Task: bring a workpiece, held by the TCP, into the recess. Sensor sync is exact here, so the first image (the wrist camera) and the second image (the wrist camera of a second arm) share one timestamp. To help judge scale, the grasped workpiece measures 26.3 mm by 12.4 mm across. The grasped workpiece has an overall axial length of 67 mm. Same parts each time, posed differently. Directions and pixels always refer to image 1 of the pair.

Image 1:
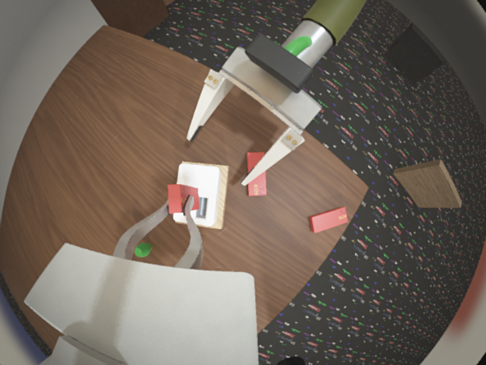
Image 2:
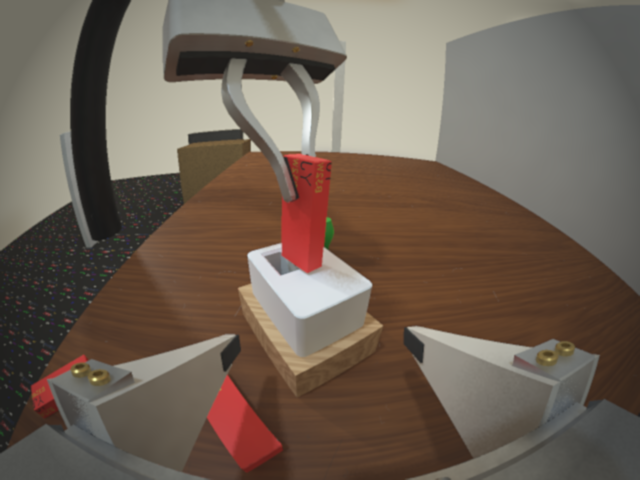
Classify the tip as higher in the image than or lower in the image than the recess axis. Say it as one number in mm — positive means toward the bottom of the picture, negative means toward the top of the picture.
-11.0

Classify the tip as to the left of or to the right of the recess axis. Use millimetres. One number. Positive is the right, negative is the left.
-8.7

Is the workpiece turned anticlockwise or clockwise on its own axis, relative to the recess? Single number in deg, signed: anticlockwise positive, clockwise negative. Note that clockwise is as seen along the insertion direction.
10
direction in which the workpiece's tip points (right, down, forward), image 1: [0.04, 0.09, 1.00]
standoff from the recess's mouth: 1.2 mm

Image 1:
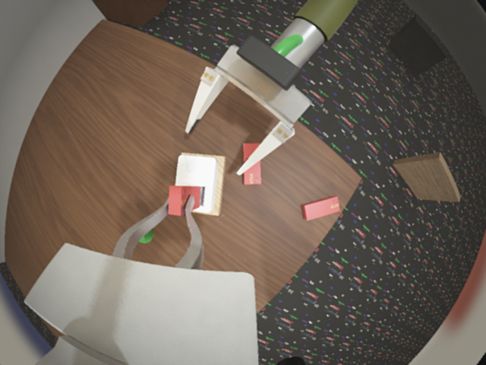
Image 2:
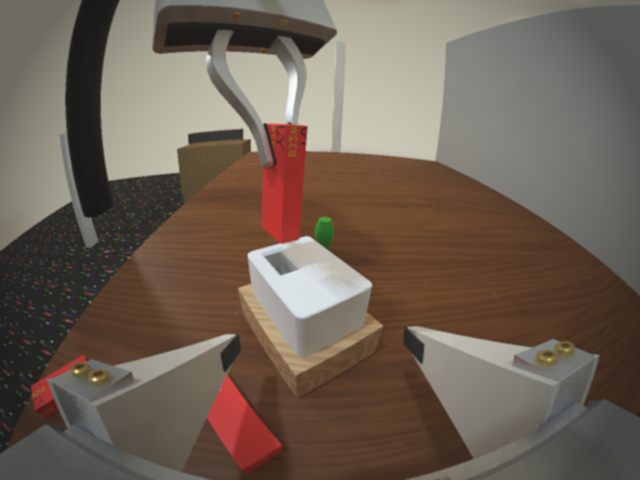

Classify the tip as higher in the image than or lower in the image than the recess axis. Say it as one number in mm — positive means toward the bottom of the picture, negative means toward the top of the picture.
-0.2

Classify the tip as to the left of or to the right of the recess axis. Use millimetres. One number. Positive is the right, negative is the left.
-0.2

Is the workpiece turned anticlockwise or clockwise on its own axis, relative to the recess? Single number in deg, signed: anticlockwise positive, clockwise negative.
2
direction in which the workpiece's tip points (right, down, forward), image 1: [0.07, 0.02, 1.00]
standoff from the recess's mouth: 19.7 mm

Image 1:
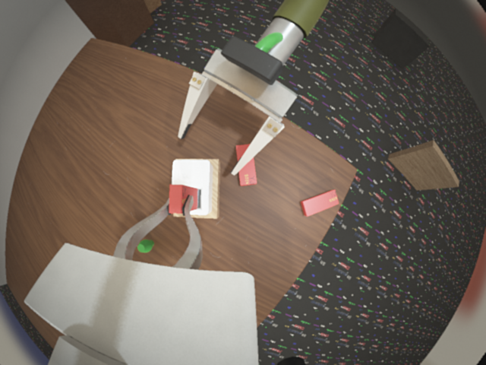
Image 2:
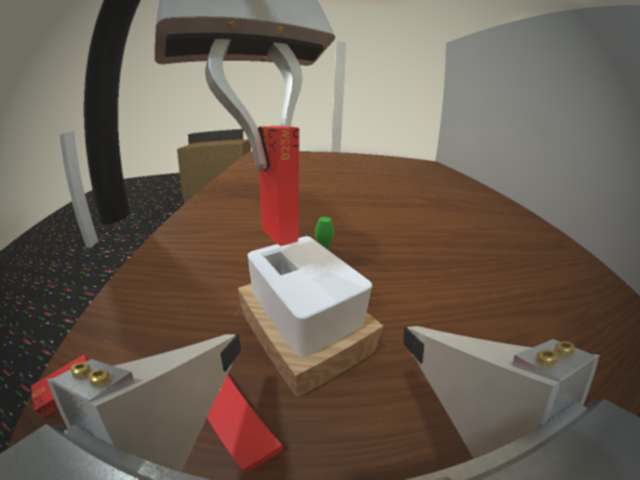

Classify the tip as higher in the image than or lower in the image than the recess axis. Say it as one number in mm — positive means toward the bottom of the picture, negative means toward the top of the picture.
0.0

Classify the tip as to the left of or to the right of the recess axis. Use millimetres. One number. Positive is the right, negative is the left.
0.0

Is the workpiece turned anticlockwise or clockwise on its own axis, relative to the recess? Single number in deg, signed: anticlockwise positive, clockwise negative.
0
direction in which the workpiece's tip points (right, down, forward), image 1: [0.00, 0.08, 1.00]
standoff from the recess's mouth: 18.3 mm

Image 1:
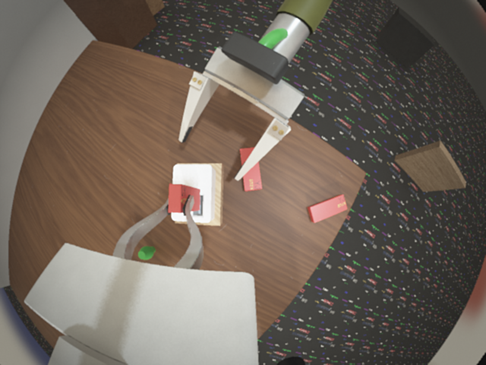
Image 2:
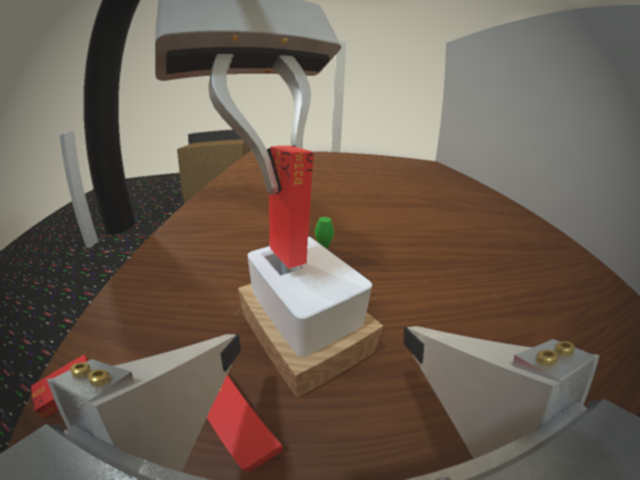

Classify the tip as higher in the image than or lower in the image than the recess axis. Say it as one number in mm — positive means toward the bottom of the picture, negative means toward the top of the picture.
-7.6

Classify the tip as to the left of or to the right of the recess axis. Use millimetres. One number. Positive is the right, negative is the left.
-1.1

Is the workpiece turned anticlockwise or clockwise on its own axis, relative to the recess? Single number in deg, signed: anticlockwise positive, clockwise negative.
0
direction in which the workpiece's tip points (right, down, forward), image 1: [0.06, 0.10, 0.99]
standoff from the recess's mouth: 6.8 mm
